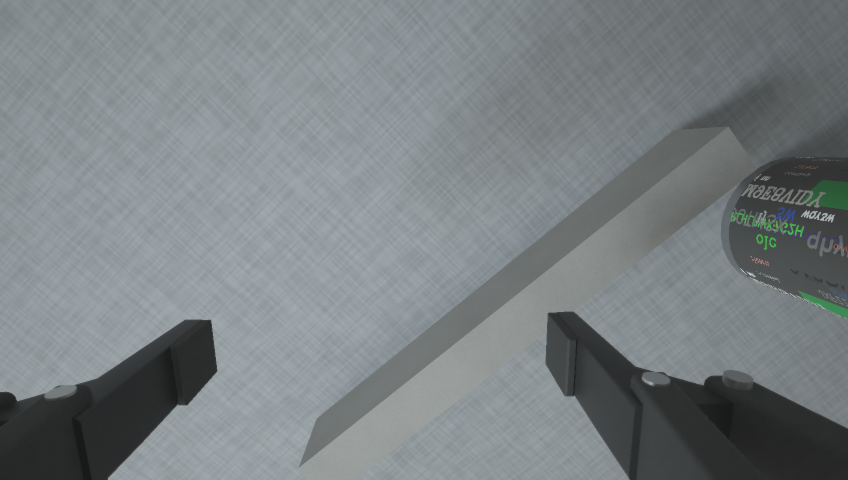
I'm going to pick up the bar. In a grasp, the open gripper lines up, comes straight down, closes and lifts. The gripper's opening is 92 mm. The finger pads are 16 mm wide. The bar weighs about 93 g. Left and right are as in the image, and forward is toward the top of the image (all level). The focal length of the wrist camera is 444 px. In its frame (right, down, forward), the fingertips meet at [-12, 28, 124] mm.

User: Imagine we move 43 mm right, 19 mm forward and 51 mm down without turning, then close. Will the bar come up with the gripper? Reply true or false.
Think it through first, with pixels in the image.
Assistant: Open fingertips: [382, 239] and [621, 234]
Their height above the table: 9 mm
Way in: a finger hits the bar at [650, 250].
Answer: false
